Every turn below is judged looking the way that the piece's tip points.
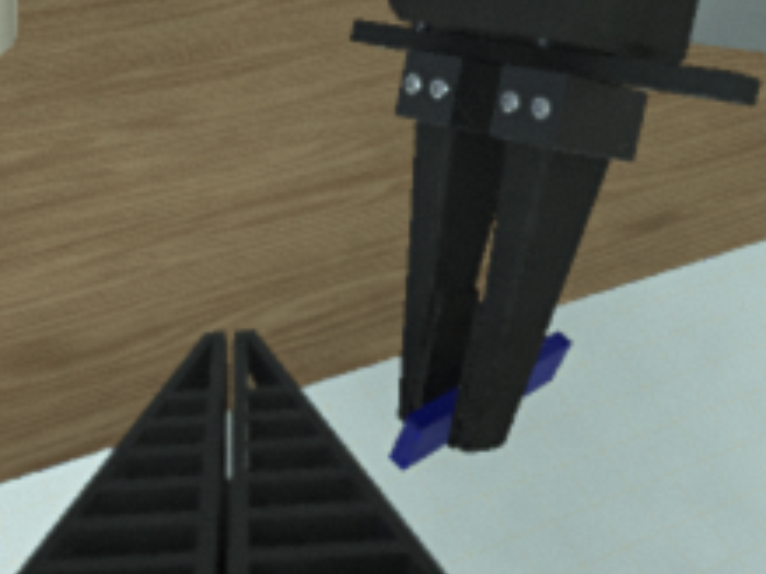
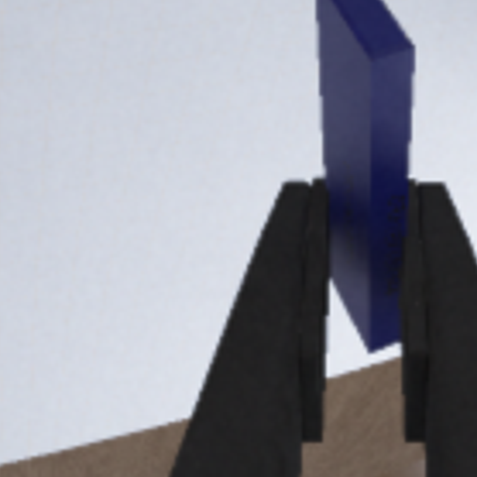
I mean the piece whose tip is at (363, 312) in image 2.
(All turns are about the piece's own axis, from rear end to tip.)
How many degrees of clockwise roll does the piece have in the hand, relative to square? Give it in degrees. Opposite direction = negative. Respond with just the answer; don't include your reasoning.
-24
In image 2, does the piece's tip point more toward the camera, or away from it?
Away
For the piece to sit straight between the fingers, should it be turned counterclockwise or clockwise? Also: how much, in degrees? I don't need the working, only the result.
Clockwise, 24°
